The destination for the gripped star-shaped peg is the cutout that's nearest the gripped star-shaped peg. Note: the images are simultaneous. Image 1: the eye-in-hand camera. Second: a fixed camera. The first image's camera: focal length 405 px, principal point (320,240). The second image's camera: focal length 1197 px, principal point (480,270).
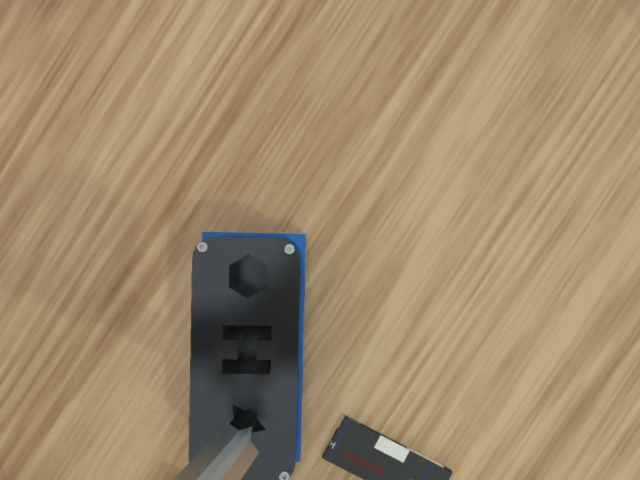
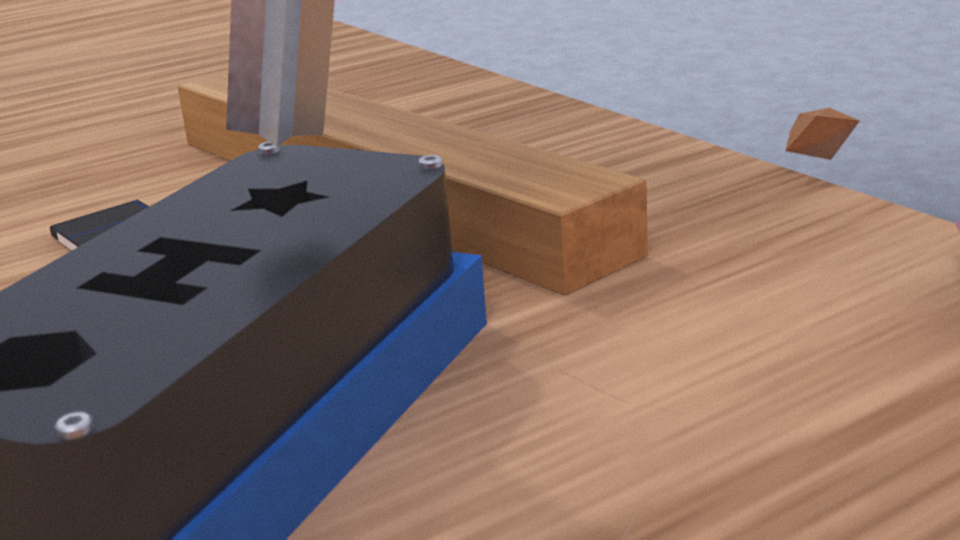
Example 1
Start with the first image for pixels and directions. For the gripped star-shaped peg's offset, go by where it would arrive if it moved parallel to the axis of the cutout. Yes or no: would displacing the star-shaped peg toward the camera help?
Yes

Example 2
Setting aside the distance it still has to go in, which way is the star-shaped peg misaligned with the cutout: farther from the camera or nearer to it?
Farther

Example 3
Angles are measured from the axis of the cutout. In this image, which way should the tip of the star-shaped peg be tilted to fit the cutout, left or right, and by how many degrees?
Left, 13 degrees

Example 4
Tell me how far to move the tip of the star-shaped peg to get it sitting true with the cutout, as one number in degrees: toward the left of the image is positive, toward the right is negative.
13°

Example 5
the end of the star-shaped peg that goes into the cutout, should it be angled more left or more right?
left
